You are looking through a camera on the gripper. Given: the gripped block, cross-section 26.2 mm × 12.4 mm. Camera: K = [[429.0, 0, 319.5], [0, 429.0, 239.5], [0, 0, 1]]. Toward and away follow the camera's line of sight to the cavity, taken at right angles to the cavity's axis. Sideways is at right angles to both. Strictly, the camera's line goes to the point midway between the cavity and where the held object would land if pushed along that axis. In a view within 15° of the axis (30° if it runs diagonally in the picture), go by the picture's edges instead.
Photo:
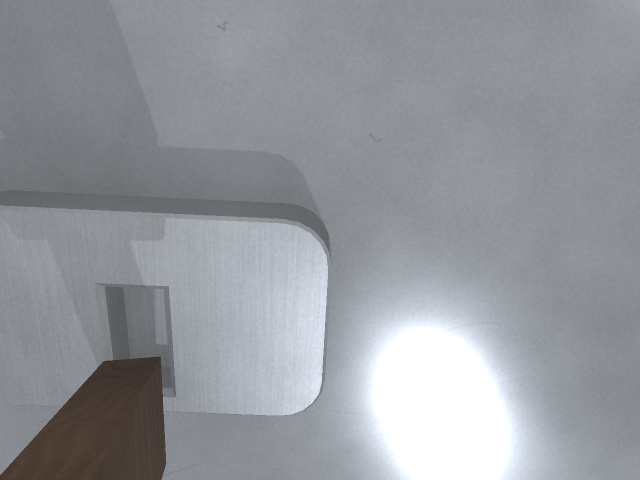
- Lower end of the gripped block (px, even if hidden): (136, 411)
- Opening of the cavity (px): (137, 342)
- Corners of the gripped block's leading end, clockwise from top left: (109, 363), (157, 359), (162, 458), (115, 463)
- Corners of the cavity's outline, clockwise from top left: (101, 289), (162, 291), (169, 392), (113, 390)
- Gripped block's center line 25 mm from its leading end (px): (102, 476)
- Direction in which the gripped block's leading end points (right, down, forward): [-0.18, -0.07, 0.98]
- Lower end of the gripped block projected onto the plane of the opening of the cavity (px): (150, 388)
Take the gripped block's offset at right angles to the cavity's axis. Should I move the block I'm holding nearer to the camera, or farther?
I should move it nearer.
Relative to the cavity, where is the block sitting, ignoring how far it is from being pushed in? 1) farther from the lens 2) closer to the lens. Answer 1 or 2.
1
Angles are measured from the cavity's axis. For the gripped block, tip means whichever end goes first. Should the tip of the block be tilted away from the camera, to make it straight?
No
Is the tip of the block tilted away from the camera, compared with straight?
Yes
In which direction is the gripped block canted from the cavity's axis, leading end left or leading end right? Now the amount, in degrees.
Left, 1°
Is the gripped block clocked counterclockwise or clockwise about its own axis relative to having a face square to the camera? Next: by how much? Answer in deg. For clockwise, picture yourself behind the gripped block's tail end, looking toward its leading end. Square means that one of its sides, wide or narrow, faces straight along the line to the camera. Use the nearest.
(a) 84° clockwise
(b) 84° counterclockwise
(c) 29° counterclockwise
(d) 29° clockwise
c
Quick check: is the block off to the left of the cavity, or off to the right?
It's off to the right.
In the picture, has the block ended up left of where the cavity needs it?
No
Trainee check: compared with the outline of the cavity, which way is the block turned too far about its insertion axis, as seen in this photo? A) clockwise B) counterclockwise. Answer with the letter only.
B
